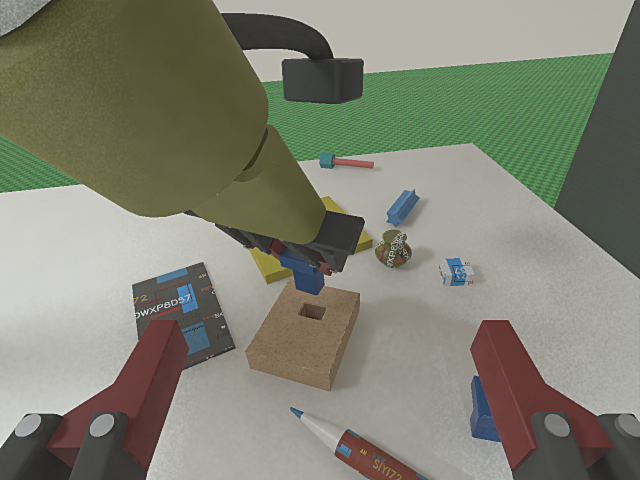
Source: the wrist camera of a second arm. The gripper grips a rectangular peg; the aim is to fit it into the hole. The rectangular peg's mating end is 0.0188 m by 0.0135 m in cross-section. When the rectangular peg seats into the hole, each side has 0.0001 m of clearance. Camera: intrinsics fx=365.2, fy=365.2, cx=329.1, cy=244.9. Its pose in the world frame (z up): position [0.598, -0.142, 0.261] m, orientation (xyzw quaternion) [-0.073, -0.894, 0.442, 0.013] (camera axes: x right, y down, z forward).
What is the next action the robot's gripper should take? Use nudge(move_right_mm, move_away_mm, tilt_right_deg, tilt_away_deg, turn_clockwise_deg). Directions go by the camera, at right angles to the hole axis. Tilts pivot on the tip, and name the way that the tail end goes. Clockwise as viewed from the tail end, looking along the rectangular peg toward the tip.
nudge(0.0, 0.0, 2, 0, -8)
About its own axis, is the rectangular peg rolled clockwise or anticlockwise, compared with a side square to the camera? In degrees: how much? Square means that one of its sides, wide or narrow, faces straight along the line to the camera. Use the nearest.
Clockwise, 35 degrees
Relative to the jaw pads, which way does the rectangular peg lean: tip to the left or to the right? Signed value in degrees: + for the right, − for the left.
-1
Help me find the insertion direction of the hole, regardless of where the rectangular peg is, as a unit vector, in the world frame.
[0.00, 0.00, -1.00]
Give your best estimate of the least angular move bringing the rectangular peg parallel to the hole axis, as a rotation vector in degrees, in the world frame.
[0, -2, 0]
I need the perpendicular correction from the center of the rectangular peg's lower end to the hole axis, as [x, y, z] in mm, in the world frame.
[0.0, 0.0, 0.0]
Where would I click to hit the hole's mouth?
(312, 310)
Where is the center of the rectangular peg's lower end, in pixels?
(310, 286)
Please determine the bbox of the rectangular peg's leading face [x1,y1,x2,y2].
[295, 277, 325, 295]
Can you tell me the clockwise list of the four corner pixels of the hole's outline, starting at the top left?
(305, 302), (326, 307), (321, 319), (298, 314)
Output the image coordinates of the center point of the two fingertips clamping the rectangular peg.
(308, 260)
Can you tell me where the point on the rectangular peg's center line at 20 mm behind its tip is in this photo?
(307, 266)
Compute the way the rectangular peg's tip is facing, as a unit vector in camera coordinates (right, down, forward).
[0.07, 0.78, 0.62]
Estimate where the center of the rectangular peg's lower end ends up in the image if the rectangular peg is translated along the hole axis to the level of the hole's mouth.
(312, 310)
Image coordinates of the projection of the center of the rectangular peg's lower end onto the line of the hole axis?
(310, 286)
